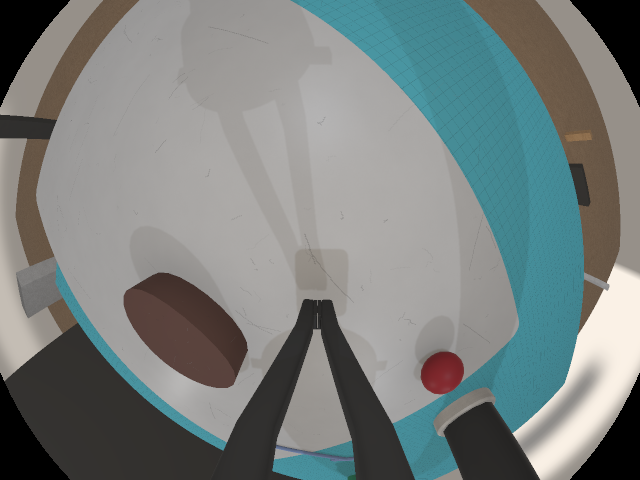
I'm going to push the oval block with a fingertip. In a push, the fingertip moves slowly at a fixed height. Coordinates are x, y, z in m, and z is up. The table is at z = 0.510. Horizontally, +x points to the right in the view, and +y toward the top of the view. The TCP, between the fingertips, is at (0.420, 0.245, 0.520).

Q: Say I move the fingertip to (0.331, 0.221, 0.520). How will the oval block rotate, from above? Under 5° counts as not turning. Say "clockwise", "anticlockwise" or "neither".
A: neither
